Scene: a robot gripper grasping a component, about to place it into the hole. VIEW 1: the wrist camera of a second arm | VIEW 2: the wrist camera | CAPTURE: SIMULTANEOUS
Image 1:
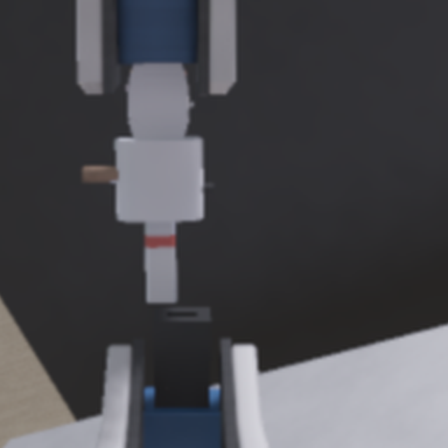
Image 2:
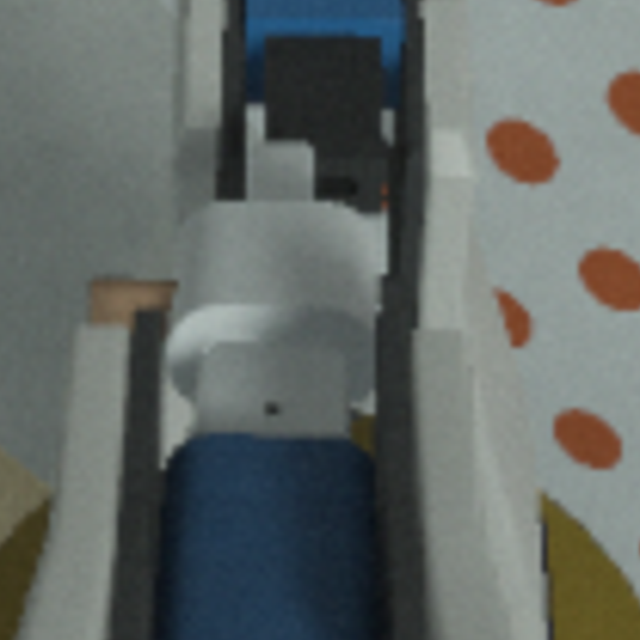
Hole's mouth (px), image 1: (181, 314)
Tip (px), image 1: (161, 301)
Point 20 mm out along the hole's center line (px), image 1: (181, 186)
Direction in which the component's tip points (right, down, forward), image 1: [0.01, 1.00, 0.07]
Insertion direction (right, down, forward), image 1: [0.00, 0.98, 0.22]
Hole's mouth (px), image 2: (324, 187)
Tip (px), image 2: (280, 150)
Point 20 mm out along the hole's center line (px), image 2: (328, 390)
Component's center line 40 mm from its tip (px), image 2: (269, 514)
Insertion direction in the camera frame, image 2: [0.01, -0.52, 0.85]
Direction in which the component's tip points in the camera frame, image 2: [0.02, -0.38, 0.92]
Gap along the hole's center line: 0.5 mm
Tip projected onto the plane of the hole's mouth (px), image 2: (280, 145)
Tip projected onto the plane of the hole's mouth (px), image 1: (161, 305)
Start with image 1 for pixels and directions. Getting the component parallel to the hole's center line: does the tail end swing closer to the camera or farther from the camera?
Closer
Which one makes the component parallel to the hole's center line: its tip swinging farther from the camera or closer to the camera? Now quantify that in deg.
Farther, 9°
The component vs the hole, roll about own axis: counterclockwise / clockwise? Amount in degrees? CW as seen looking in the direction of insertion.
Unclear from this view: probably between 24° clockwise and 6° counterclockwise. I'd look again from closer, or from another side.
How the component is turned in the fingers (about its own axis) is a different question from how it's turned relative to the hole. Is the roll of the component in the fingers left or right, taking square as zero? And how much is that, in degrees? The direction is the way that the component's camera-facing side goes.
Hard to tell from this view: somewhere between 23° left and 6° right. I'd look again from closer, or from another side.
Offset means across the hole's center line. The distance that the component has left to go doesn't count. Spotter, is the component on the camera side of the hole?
No
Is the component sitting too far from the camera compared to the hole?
Yes
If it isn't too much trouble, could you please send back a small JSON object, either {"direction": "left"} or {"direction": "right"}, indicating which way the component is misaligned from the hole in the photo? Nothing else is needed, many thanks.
{"direction": "left"}
